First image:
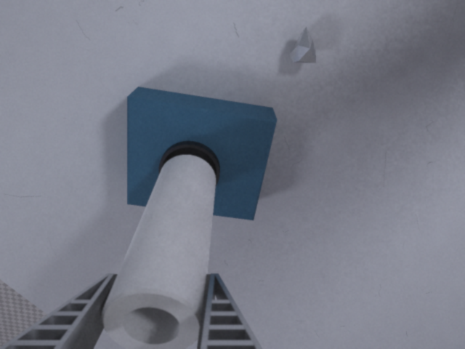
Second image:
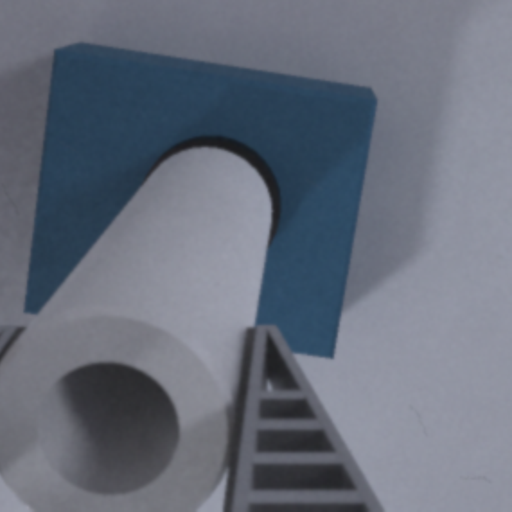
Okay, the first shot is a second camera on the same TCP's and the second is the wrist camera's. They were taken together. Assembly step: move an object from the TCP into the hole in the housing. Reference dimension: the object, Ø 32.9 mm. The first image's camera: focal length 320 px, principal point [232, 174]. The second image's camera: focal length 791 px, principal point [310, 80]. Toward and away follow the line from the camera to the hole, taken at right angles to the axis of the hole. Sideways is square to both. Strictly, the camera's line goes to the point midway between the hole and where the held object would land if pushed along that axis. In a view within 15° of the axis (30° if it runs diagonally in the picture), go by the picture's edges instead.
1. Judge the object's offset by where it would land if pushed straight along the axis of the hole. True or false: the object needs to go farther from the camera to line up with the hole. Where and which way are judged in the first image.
False
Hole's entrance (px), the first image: [189, 172]
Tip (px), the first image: [187, 180]
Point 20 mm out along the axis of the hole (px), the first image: [185, 189]
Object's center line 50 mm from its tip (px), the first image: [174, 234]
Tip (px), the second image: [206, 211]
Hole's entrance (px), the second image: [208, 209]
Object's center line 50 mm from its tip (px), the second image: [171, 289]
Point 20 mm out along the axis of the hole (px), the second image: [198, 234]
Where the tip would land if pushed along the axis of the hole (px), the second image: [209, 204]
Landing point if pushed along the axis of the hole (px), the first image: [189, 174]
